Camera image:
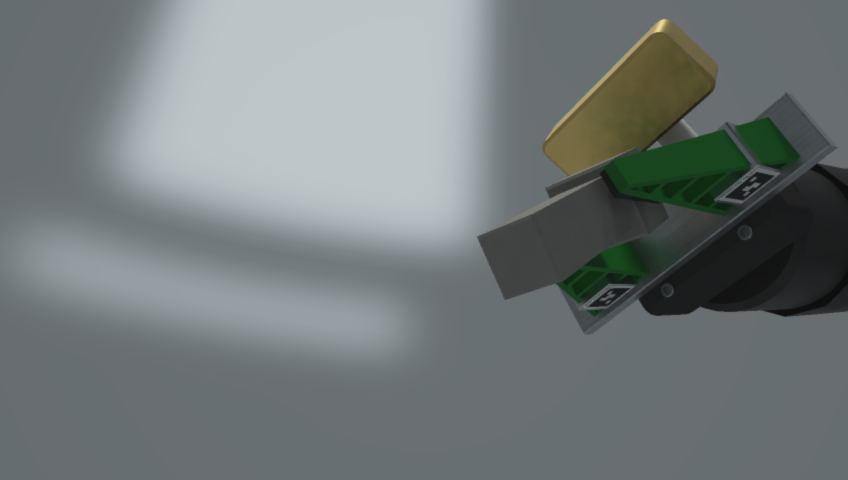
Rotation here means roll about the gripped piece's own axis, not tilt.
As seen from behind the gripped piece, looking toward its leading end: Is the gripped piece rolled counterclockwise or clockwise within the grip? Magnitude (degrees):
Counterclockwise, 19.4°
